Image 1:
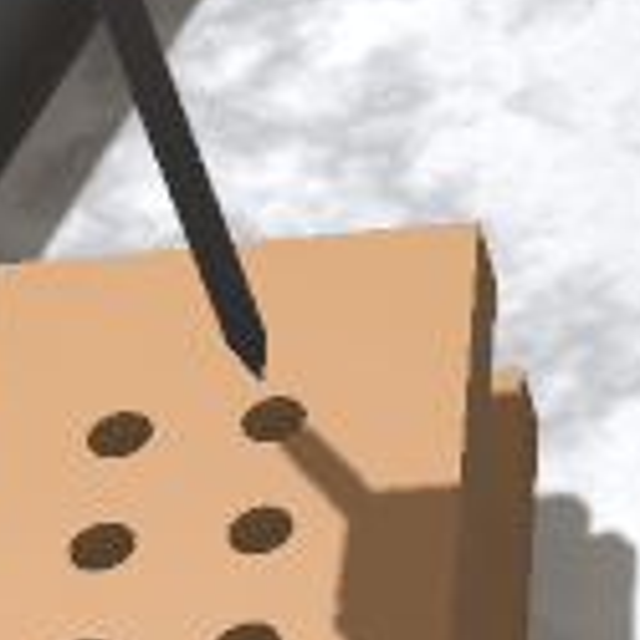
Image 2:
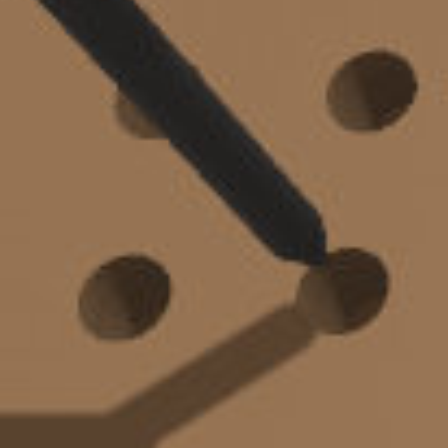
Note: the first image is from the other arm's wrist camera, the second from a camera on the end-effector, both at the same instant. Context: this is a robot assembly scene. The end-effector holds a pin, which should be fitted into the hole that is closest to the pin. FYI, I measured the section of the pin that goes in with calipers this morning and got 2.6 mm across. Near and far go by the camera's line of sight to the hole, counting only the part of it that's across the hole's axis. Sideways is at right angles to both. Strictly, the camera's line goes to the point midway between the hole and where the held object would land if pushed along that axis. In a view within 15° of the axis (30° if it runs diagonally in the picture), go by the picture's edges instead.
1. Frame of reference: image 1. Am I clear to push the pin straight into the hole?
Yes. It's lined up and straight, so push it straight in.
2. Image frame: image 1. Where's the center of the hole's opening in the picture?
(273, 419)
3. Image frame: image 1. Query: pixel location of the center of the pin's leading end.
(261, 378)
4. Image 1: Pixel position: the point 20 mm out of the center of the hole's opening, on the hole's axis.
(193, 205)
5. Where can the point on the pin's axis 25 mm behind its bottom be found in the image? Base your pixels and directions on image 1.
(157, 99)
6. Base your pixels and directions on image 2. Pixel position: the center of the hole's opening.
(342, 291)
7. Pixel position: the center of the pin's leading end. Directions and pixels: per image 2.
(323, 264)
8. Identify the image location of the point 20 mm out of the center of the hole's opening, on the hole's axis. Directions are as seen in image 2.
(191, 122)
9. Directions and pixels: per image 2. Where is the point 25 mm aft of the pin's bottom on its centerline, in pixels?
(119, 36)
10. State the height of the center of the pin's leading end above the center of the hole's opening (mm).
3.7 mm
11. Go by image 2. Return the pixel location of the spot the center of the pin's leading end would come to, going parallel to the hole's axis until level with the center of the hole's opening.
(348, 292)
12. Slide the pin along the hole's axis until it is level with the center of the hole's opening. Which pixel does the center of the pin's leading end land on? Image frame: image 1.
(275, 416)
